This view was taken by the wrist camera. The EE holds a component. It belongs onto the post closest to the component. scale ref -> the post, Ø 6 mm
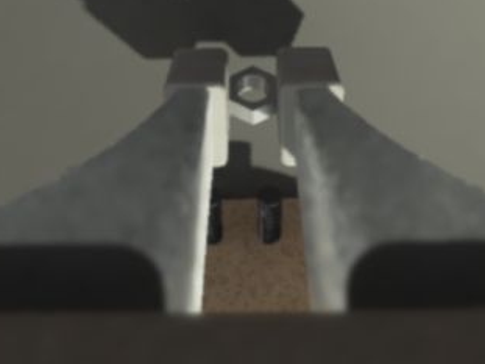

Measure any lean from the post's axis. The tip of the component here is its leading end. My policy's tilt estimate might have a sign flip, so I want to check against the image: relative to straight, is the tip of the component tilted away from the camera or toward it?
The tip is tilted away from the camera.
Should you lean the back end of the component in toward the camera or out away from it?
away
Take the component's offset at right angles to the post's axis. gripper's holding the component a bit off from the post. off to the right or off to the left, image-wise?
to the left
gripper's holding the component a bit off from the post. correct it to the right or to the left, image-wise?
to the right
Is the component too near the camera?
Yes
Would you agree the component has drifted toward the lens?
Yes
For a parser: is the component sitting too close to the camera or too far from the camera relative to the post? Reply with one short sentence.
It is too close to the camera.
